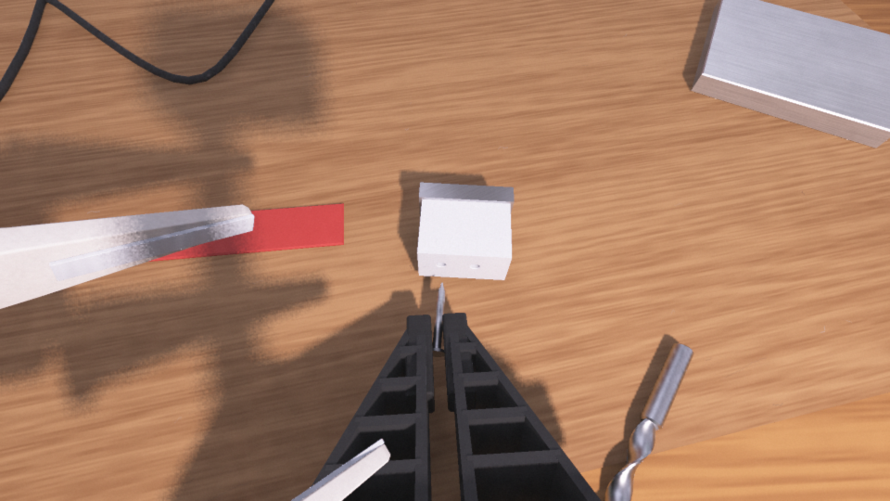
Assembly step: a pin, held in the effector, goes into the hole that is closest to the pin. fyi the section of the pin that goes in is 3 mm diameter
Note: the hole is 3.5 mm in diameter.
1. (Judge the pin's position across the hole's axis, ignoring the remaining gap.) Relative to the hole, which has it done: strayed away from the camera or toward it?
away
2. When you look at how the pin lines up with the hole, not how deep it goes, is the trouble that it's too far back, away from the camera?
Yes
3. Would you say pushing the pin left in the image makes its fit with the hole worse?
No
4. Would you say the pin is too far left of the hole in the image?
No
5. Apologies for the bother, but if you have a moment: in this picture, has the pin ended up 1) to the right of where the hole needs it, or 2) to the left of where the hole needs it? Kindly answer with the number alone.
1
